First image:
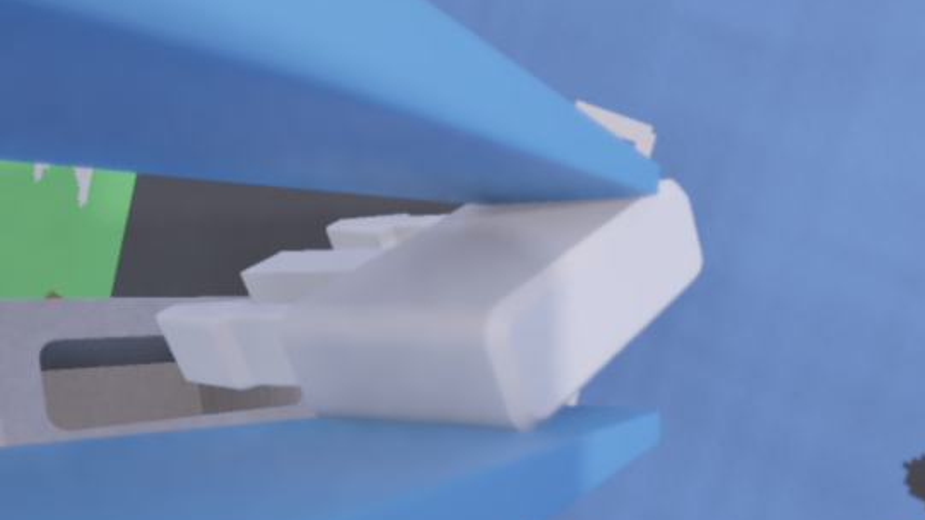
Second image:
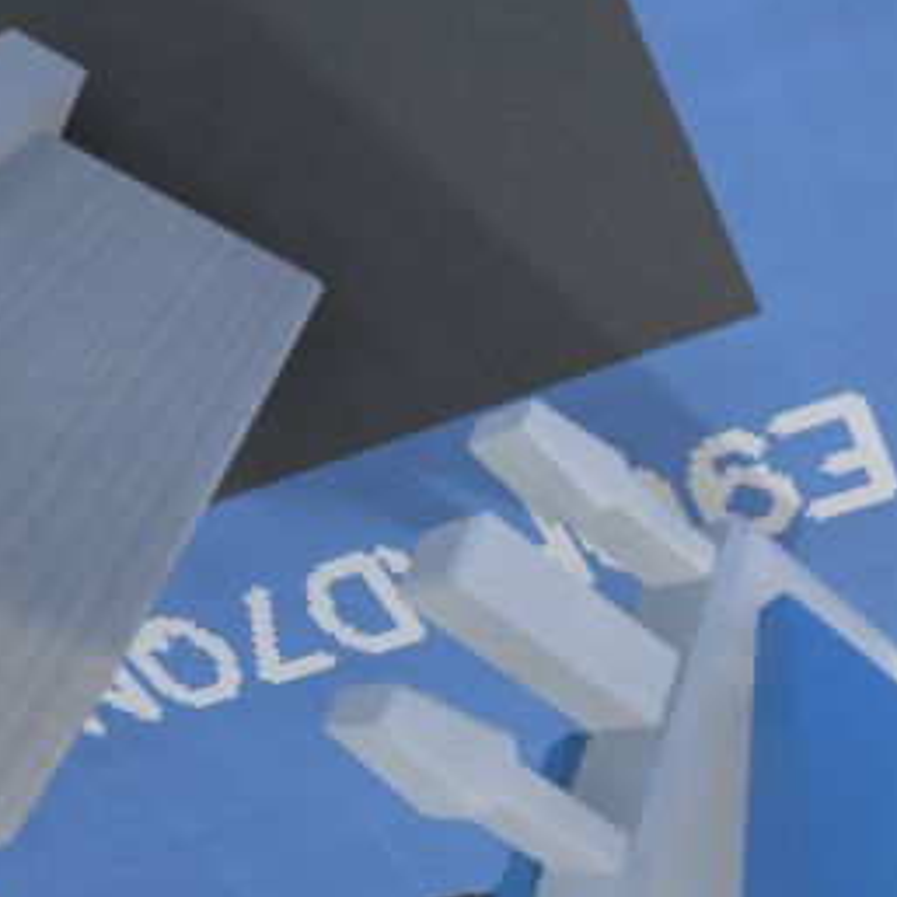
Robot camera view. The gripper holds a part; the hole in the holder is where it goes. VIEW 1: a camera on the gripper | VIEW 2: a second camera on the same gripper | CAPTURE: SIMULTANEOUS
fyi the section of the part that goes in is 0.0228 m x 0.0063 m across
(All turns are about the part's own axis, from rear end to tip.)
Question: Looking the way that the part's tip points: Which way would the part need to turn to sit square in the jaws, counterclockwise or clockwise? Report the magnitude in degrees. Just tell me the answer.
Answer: Clockwise, 26°

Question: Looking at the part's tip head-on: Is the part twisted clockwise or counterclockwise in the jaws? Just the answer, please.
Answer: Clockwise

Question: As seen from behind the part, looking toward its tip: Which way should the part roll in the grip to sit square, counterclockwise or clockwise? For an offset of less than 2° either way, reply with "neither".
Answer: Clockwise

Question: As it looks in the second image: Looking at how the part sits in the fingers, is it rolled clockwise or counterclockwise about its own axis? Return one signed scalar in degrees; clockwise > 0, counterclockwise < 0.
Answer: 26
